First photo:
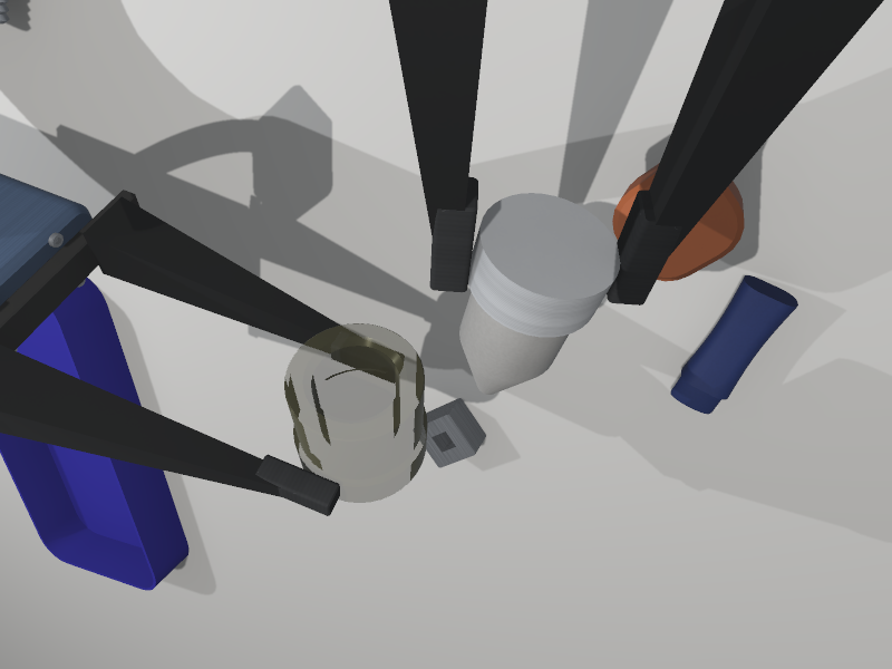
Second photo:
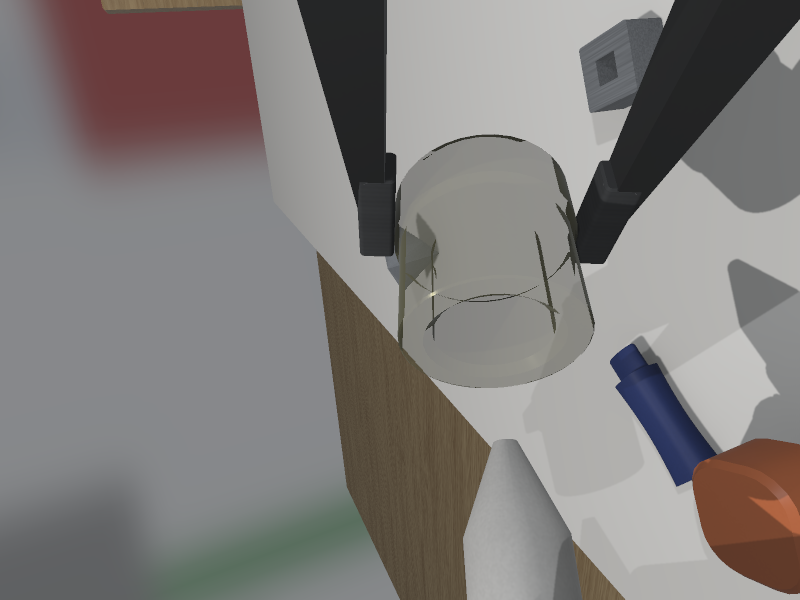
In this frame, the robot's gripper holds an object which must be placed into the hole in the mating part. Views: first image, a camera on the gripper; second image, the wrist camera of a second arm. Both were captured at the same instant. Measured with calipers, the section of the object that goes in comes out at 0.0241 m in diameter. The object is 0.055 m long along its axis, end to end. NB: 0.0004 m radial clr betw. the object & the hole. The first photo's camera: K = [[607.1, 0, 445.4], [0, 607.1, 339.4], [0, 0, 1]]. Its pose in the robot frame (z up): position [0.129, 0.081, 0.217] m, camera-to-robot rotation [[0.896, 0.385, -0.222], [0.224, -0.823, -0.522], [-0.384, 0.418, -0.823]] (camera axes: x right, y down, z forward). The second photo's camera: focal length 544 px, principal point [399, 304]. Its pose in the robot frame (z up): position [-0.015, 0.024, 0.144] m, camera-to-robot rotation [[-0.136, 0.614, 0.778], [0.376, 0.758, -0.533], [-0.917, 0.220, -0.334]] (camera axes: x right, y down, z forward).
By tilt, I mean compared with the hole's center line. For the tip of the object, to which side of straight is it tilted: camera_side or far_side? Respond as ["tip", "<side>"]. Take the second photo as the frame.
["tip", "camera_side"]

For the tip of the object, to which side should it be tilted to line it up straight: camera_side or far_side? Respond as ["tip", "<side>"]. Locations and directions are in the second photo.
["tip", "far_side"]

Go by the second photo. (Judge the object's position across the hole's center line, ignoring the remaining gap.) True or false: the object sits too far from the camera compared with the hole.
True

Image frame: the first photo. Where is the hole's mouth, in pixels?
[355, 377]

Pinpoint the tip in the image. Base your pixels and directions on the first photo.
[487, 385]

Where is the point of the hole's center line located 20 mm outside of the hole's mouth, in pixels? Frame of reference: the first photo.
[349, 335]

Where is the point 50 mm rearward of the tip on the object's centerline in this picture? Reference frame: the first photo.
[543, 259]

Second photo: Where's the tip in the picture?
[505, 442]

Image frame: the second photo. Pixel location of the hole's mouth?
[494, 340]

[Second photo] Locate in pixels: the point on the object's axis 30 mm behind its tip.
[521, 577]

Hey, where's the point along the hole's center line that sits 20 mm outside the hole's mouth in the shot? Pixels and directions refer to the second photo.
[504, 432]

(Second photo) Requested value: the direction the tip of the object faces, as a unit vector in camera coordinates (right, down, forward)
[-0.01, -0.85, 0.53]

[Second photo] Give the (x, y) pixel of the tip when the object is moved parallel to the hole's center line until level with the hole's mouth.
[503, 422]

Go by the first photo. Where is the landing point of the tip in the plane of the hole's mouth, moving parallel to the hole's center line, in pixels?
[485, 395]
